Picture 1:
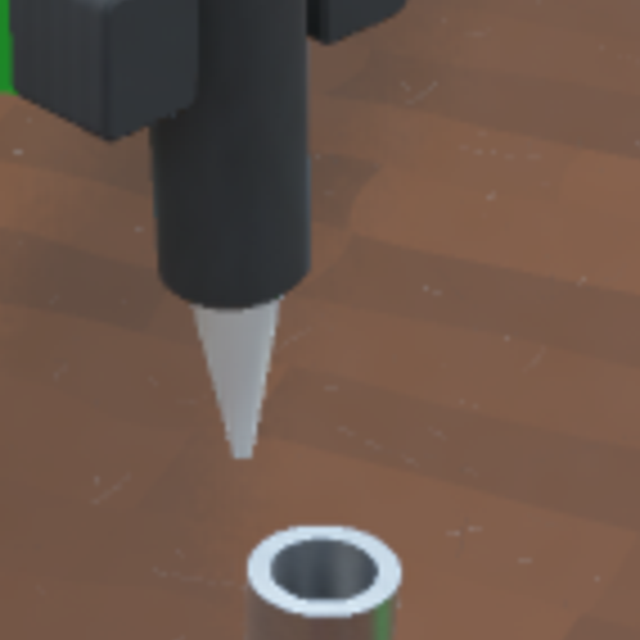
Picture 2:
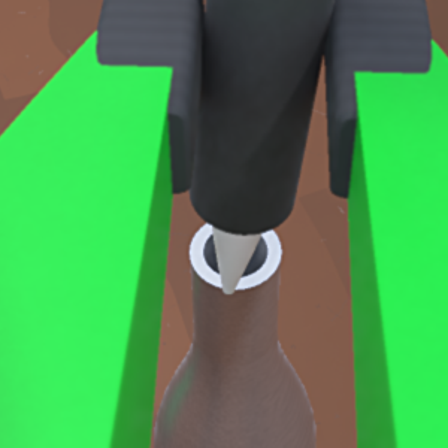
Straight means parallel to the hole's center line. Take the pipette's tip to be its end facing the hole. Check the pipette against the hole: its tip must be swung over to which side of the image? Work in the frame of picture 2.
Right
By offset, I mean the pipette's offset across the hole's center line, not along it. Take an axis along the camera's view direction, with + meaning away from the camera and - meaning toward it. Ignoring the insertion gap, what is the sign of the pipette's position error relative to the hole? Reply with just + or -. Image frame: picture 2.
-
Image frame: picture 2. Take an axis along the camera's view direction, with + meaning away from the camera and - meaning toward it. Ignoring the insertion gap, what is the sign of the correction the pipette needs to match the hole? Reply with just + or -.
+
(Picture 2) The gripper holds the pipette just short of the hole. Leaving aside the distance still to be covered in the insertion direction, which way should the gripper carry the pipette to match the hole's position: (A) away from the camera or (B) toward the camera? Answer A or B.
A
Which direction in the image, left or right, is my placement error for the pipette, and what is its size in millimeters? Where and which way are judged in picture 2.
Left, 1 mm
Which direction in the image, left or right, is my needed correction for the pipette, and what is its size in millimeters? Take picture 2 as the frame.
Right, 1 mm
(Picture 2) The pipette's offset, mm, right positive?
-1 mm
